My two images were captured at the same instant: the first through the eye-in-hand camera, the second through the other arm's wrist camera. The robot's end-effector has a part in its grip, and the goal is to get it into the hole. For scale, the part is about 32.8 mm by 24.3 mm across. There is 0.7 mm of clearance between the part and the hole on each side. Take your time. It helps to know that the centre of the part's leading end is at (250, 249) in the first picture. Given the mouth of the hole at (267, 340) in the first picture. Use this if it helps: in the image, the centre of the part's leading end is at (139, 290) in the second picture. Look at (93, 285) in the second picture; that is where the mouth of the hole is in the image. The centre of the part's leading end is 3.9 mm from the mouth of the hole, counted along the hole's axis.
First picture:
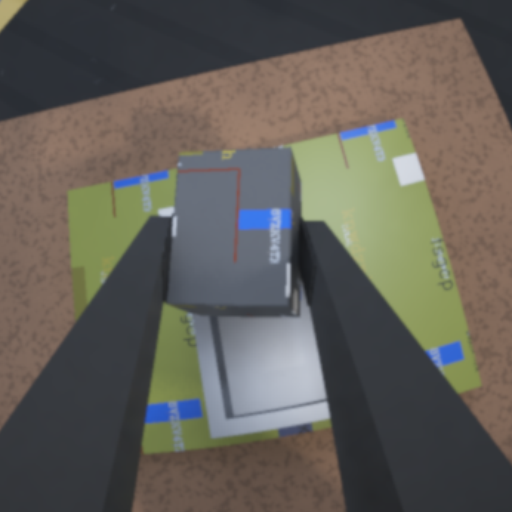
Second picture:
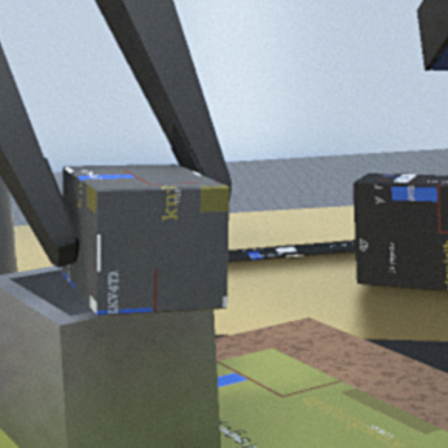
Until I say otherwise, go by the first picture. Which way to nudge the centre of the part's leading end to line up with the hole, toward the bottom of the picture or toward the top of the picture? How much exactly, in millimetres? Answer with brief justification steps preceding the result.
Leading end at (250, 249), hole at (267, 340)
Gap along the axis ≈ 3.9 mm
Pushed straight in, it lands at (252, 252)
Its miss has a component of 88.9 px toward the top of the picture
Scale that way ≈ 4.07 px/mm
Offset = 88.9 / 4.07 = 21.8 mm
Answer: 21.8 mm down
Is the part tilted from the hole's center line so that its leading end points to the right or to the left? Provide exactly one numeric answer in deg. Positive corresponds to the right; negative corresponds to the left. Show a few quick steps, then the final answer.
Leading end at (250, 249)
20 mm back along its center line: (232, 227)
If it were straight, that would be at (240, 226)
The difference has a component of 7.7 px to the left
At about 4.89 px/mm, that's 7.7 / 4.89 = 1.6 mm
Its rear end leans asin(1.6 / 20) = 5° that way, so its leading end points to the right
Answer: 5
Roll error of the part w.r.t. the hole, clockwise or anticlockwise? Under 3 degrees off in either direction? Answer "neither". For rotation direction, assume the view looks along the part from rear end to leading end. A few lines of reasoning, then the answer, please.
Across its leading end, its midline runs from (201, 249) to (301, 248)
Matched to the hole, that would run from (202, 259) to (300, 237)
So it's rolled about 12° clockwise
Answer: clockwise
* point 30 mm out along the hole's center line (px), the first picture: (255, 330)
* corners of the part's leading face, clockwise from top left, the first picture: (205, 186), (301, 182), (300, 317), (197, 315)
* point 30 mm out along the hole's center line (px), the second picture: (84, 145)
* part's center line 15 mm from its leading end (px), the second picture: (140, 214)
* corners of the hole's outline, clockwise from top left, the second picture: (8, 278), (112, 260), (185, 293), (70, 316)
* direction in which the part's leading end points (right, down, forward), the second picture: [-0.01, 1.00, 0.06]
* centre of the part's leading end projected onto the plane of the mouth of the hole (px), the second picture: (140, 310)
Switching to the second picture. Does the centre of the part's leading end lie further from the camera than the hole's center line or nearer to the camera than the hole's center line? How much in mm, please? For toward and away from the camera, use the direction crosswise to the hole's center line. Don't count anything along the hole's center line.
20.1 mm nearer
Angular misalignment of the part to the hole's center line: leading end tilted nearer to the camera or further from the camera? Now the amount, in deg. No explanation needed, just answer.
2 degrees nearer
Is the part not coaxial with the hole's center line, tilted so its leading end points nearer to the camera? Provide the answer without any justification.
yes
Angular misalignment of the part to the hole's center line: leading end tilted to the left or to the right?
left
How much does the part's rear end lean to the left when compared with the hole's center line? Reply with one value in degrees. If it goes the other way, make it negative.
-4
